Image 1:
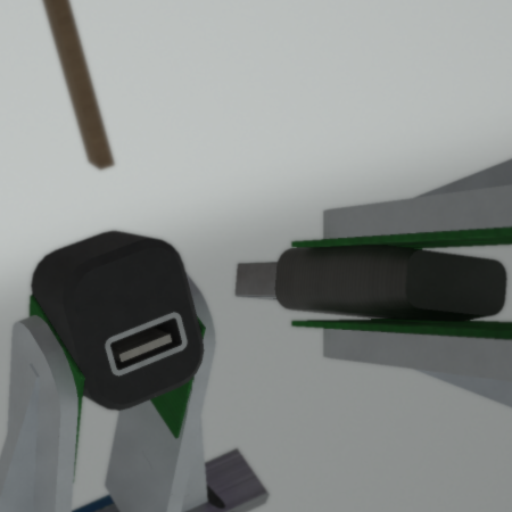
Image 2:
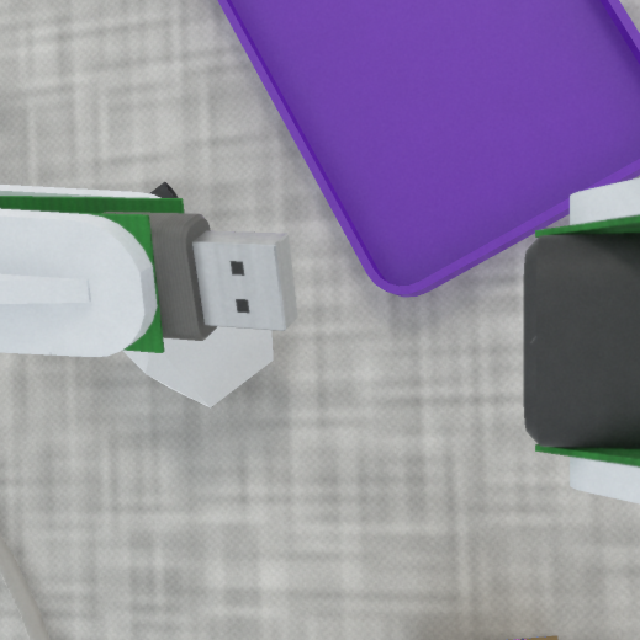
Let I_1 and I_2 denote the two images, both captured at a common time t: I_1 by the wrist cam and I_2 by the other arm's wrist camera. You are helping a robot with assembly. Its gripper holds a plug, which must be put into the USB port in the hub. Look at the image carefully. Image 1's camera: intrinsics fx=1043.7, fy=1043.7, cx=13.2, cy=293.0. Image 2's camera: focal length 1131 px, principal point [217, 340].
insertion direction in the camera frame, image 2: [0.94, 0.00, -0.34]
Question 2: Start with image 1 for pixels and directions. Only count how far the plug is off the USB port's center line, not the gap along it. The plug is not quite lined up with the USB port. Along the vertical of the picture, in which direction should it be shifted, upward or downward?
Downward
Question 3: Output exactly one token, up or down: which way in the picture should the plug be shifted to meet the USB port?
down
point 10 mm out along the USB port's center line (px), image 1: [175, 356]
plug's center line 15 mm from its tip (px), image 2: [184, 277]
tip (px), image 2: [287, 282]
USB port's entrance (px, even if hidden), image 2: [530, 336]
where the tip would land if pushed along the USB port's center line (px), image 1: [165, 258]
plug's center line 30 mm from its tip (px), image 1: [437, 283]
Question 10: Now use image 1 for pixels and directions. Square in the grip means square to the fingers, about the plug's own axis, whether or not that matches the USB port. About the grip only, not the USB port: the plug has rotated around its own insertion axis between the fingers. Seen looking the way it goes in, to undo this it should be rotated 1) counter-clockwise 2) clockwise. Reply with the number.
1
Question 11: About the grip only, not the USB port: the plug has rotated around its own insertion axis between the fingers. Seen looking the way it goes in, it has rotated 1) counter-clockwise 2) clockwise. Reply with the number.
2
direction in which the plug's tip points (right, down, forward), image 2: [0.89, 0.07, -0.45]
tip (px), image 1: [272, 283]
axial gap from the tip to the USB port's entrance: 31 mm
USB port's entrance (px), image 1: [146, 343]
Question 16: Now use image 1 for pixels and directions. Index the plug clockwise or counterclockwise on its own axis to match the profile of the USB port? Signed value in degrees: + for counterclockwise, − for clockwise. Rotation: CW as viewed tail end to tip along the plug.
25
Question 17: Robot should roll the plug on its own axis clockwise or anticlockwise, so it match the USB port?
anticlockwise
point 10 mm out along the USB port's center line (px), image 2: [437, 336]
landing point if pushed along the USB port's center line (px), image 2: [538, 278]
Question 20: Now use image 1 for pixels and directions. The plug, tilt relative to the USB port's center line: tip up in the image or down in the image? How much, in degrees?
down, 8°
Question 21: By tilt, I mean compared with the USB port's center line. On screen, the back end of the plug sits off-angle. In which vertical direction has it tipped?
Up
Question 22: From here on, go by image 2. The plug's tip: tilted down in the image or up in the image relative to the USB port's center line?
down
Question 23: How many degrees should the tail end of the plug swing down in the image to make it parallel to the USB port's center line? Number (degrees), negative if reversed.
4
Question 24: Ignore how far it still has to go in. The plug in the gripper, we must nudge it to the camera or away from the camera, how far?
To the camera, 13 mm.
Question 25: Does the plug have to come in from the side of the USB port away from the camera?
Yes
